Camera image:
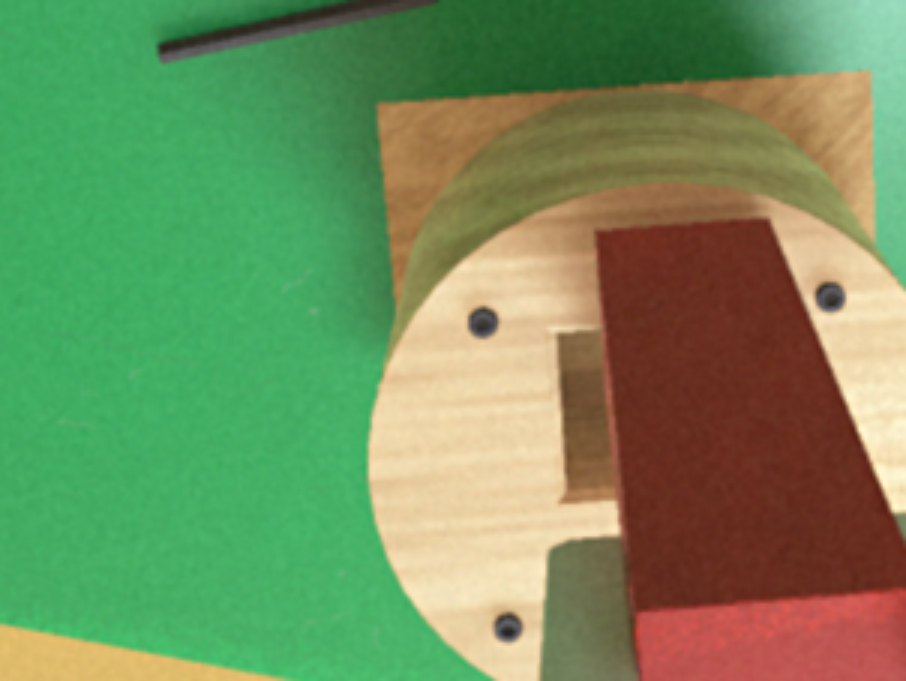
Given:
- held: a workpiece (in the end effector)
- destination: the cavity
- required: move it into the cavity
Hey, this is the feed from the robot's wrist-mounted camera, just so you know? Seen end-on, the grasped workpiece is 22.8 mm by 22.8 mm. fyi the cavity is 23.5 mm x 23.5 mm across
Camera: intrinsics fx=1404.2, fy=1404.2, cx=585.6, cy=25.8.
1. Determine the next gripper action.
Swing the workpiece's tail end 3° toward the camera, pivoting on its leading end. Shift the workpiece 8.1 mm left and 14.4 mm away from the camera. Then slide it straight in.

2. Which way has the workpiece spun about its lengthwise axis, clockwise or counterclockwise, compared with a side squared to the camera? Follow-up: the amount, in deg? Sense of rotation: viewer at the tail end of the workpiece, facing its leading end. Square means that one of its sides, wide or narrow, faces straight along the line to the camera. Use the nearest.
clockwise, 9°

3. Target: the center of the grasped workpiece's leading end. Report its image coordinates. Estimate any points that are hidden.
[685, 302]

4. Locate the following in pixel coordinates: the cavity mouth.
[647, 410]

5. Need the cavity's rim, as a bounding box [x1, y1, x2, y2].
[554, 323, 736, 495]

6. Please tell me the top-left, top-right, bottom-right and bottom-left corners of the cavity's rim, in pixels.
[554, 336], [730, 323], [736, 482], [566, 495]

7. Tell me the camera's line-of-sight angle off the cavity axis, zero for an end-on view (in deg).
28°

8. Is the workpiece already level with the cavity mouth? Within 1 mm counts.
yes

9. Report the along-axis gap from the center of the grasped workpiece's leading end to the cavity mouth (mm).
0.8 mm

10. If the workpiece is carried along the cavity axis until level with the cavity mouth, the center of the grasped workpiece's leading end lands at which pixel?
[685, 300]

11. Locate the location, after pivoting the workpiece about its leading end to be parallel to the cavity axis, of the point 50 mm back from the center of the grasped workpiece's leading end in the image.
[741, 508]
